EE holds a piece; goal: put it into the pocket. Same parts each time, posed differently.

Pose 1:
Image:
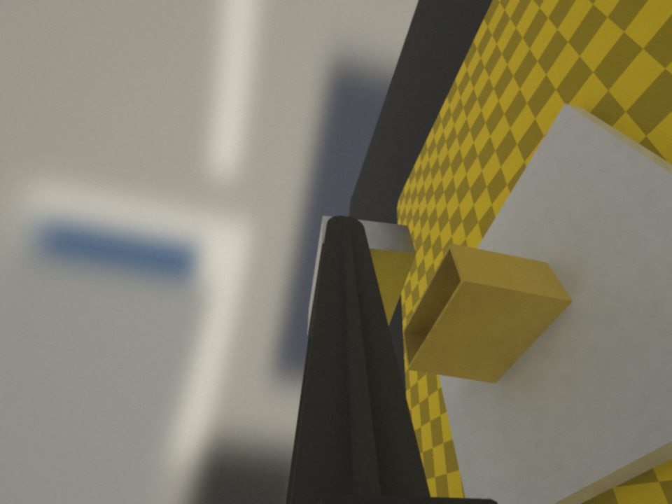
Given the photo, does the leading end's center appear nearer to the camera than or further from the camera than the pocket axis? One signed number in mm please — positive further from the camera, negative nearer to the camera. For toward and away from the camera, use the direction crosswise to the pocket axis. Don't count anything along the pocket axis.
-4
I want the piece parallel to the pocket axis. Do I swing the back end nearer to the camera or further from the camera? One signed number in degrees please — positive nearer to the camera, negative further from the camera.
+1
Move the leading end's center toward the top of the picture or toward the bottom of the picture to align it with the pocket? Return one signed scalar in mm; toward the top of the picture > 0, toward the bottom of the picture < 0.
-7

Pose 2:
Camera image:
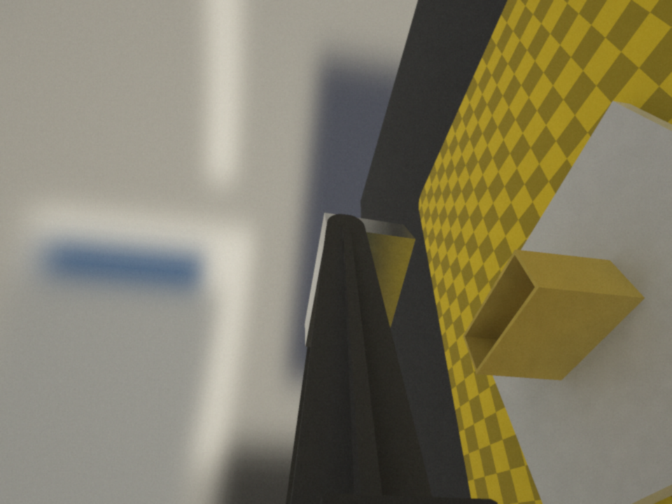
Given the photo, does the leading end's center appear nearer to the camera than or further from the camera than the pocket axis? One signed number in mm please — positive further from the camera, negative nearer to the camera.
-3
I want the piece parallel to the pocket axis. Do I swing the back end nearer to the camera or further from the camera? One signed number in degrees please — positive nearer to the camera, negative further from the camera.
-3
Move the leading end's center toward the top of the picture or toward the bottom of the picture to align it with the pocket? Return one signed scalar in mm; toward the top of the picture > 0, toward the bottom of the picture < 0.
-8
